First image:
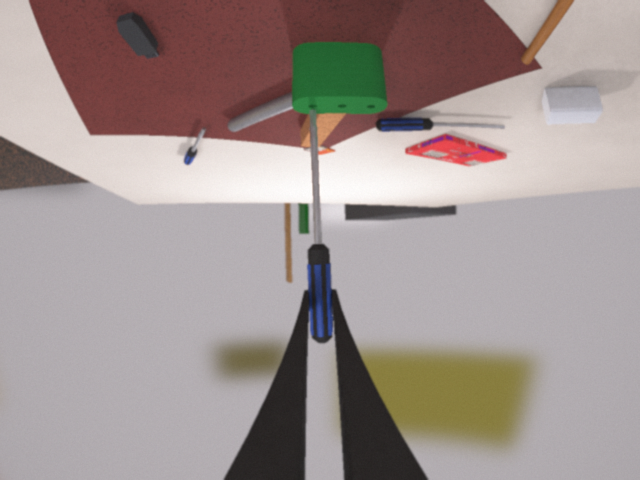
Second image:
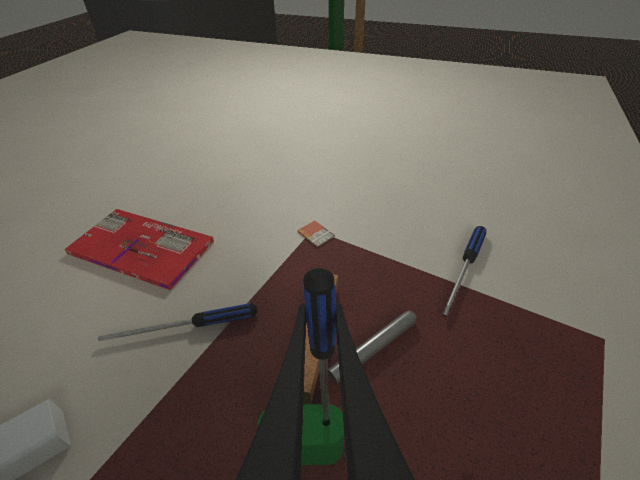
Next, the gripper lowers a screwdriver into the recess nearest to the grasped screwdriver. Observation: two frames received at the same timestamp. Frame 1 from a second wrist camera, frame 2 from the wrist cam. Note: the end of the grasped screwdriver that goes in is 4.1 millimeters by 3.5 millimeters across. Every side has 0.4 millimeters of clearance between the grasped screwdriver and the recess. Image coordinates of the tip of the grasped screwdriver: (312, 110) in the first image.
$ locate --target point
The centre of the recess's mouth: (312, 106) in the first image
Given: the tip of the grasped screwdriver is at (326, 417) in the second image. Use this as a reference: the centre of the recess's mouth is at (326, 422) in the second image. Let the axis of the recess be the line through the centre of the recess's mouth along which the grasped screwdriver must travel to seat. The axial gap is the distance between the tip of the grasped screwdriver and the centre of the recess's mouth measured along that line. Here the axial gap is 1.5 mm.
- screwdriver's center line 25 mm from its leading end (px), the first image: (314, 154)
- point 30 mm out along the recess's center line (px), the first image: (313, 159)
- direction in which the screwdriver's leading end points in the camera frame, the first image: [-0.04, -1.00, -0.02]
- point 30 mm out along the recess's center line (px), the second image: (326, 398)
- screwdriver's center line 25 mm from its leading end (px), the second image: (325, 397)
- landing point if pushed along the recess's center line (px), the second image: (326, 418)
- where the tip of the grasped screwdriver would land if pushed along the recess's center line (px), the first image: (312, 108)
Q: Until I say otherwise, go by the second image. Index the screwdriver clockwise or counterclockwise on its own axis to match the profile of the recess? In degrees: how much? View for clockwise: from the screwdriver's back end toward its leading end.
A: Can't tell exactly from this view: somewhere between 14 degrees clockwise and 18 degrees counterclockwise. A closer look or another angle would help.
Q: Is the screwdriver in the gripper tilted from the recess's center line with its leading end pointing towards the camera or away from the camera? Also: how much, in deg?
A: 0 degrees
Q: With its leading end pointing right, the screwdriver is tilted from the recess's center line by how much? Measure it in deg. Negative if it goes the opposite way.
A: 1
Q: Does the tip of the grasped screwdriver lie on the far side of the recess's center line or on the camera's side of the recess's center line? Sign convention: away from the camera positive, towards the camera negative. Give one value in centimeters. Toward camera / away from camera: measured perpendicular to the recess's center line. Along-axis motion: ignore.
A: 0.2
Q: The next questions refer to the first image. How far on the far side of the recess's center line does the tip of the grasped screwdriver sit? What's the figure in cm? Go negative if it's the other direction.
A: 0.2
